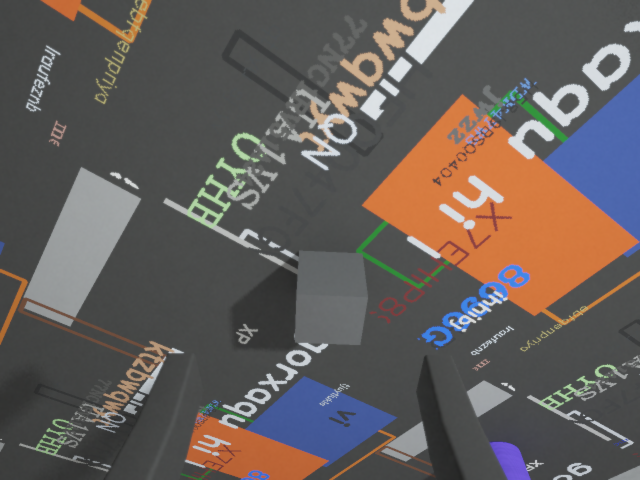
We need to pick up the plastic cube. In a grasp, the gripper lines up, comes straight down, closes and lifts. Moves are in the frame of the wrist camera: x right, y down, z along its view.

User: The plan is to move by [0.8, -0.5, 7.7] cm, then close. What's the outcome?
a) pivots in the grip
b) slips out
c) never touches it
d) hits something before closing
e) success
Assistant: e

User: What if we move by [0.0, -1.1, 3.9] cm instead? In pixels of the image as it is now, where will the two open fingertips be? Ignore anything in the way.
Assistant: [227, 313] and [397, 315]

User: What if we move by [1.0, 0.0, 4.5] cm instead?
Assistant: [256, 338] and [420, 340]

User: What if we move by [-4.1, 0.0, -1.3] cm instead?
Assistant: [32, 388] and [277, 390]

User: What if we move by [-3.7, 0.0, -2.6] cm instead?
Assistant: [13, 406] and [289, 408]

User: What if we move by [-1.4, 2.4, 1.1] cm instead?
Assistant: [163, 438] and [367, 440]

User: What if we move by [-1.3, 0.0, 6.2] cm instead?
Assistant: [207, 330] and [357, 331]

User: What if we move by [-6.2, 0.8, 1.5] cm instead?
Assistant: [23, 384] and [221, 385]
